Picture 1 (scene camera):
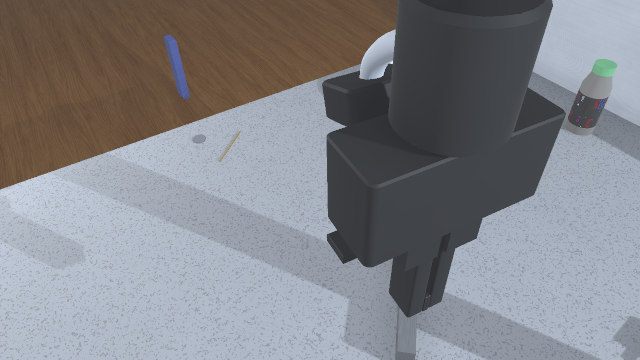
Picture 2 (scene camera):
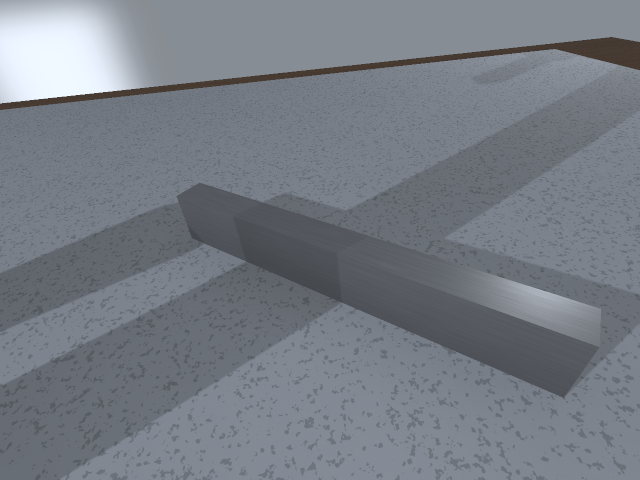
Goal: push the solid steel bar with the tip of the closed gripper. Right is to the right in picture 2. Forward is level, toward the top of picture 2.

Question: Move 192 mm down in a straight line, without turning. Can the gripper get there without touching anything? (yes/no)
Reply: yes
